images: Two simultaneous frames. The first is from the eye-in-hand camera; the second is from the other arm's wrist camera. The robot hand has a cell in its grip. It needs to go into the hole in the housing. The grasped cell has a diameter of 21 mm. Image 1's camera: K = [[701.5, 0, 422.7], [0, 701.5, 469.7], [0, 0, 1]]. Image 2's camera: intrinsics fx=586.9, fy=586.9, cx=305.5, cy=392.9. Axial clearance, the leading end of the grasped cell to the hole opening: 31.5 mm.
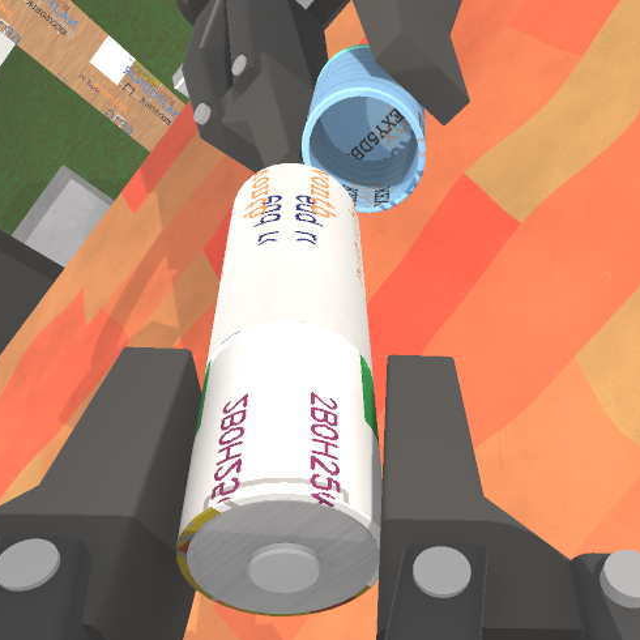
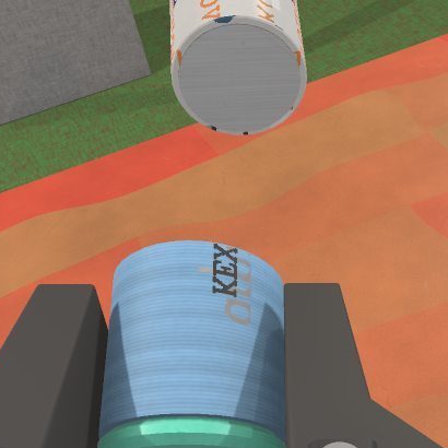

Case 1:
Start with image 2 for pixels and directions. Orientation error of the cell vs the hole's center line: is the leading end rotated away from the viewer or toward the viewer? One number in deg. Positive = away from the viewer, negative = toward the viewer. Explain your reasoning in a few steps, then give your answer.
Leading end at [240, 83]
10 mm back along its center line: [236, 39]
If it were straight, that would be at [241, 36]
The difference has a component of 3.9 px away from the viewer
At about 5.54 px/mm, that's 3.9 / 5.54 = 0.7 mm
Its back end leans asin(0.7 / 10) = 4° that way, so its leading end points toward the viewer
Final answer: -4
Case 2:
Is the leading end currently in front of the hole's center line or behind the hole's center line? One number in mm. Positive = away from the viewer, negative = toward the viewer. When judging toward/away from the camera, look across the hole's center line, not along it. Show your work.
Image 2: leading end at [240, 83], hole at [200, 287]
Image 1: leading end at [296, 224], hole at [364, 155]
Let g be the gap along the axis, d the offset away from image 2's camera, and s the offset to the right in image 2
s ≈ 5.1 mm
In image 2 it looks 31.7 mm out along the axis: 0.87 g - 0.49 d + 0.02 s = 31.7
In image 1 it looks -10.0 mm across the axis (right is positive): 0.86 d - 0.51 s = -10.0
Solving: g = 31.5 mm, d = -8.6 mm
Final answer: -8.6
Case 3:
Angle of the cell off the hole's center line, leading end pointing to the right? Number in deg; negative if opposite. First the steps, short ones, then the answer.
Leading end at [240, 83]
10 mm back along its center line: [236, 39]
If it were straight, that would be at [241, 36]
The difference has a component of 4.1 px to the left
At about 6.24 px/mm, that's 4.1 / 6.24 = 0.7 mm
Its back end leans asin(0.7 / 10) = 4° that way, so its leading end points to the right
Final answer: 4
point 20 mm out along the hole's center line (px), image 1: [358, 201]
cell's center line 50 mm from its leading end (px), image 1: [289, 427]
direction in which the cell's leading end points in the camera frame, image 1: [-0.11, -0.72, 0.68]
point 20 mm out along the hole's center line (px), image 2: [205, 178]
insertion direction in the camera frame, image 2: [0.03, 0.94, -0.33]
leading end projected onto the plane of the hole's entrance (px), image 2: [237, 258]
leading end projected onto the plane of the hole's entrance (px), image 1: [314, 146]
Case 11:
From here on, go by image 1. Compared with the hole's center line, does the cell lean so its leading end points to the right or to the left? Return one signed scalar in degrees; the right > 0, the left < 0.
-5
